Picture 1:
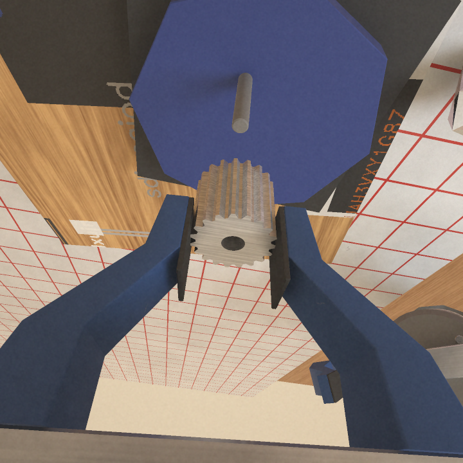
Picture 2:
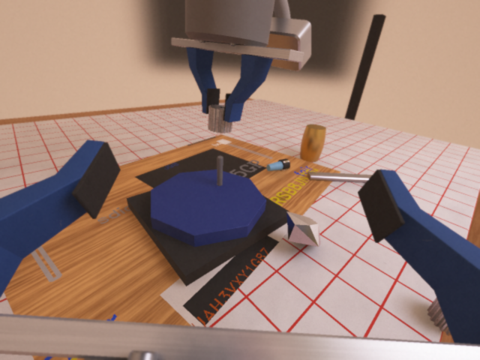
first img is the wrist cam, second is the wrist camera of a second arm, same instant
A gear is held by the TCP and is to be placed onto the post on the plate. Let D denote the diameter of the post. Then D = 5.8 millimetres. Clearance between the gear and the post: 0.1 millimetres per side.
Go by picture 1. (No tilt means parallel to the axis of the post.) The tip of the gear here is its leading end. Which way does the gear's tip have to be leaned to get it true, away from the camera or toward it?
Toward

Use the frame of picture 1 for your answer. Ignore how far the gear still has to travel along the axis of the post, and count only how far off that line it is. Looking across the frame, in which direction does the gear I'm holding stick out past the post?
To the right.

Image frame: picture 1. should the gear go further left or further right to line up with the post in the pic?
further left

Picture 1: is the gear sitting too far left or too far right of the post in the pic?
too far right

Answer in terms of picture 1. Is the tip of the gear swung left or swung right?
It's swung left.

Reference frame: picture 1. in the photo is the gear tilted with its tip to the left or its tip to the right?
left

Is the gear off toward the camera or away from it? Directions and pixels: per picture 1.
away
